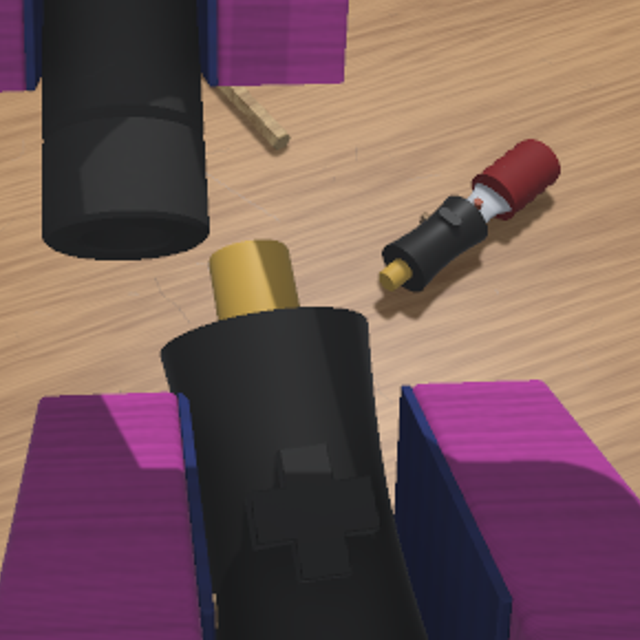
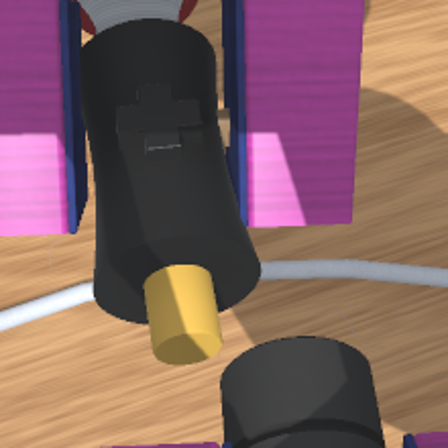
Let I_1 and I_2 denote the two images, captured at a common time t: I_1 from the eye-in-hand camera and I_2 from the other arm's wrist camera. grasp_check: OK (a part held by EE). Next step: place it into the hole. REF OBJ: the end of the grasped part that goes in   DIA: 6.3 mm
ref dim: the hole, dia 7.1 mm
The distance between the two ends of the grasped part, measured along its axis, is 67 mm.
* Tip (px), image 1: (247, 253)
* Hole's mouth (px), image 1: (126, 240)
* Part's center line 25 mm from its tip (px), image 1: (312, 608)
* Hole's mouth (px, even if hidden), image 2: (294, 374)
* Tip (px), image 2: (188, 349)
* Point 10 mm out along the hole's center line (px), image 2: (282, 282)
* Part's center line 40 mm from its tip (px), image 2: (137, 26)
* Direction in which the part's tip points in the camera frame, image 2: [0.15, 0.79, -0.60]
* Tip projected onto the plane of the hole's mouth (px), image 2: (189, 368)
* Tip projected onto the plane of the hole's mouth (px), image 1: (246, 230)
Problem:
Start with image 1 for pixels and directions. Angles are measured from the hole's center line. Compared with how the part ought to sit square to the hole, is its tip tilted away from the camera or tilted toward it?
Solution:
Away from the camera
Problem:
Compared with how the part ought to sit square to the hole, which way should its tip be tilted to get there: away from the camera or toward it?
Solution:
Toward it
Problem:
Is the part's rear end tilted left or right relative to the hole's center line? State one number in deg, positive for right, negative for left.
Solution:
5.7
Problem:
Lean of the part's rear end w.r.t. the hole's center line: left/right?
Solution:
Right
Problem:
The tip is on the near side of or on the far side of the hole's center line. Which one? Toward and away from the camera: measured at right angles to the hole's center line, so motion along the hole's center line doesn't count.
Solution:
Near side
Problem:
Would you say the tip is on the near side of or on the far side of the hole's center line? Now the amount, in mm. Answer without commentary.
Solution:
Near side, 1 mm
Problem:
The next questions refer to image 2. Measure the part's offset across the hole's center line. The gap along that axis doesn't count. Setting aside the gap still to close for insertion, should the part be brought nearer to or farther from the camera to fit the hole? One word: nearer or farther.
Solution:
farther
